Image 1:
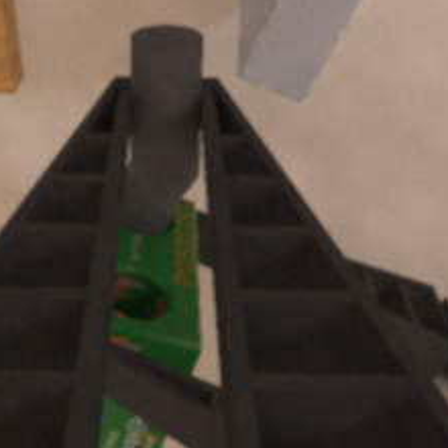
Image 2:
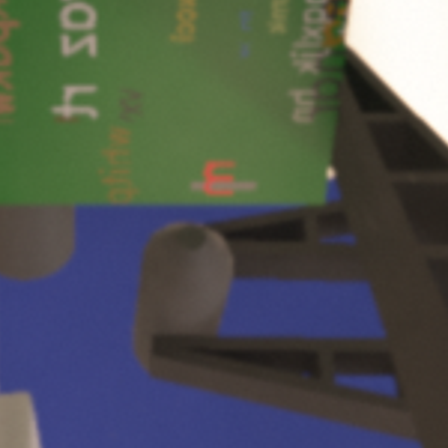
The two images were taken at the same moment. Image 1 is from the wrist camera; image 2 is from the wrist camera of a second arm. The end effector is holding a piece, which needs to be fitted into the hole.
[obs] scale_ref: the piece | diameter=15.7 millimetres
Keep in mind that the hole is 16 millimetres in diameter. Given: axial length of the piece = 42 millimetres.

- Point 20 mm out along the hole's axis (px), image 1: [160, 224]
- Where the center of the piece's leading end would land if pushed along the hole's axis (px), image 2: [197, 135]
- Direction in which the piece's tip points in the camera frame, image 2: [0.04, -0.65, -0.76]
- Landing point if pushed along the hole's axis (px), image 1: [139, 279]
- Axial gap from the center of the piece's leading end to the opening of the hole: 22 mm
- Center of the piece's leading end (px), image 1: [164, 206]
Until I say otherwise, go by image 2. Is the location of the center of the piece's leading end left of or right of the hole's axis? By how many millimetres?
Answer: Left, 4 mm
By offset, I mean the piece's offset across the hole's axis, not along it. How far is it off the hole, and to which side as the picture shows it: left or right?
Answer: 4 mm to the left
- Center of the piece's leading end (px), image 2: [192, 237]
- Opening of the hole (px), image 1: [136, 291]
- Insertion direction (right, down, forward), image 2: [0.00, -0.83, -0.55]
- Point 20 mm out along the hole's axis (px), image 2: [218, 226]
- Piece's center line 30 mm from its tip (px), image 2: [178, 314]
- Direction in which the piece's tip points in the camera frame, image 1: [-0.01, 0.94, 0.35]
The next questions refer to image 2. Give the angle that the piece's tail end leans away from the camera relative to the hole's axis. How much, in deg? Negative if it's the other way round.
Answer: 16
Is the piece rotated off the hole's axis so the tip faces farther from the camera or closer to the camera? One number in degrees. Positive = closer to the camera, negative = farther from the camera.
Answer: 16
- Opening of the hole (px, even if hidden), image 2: [224, 133]
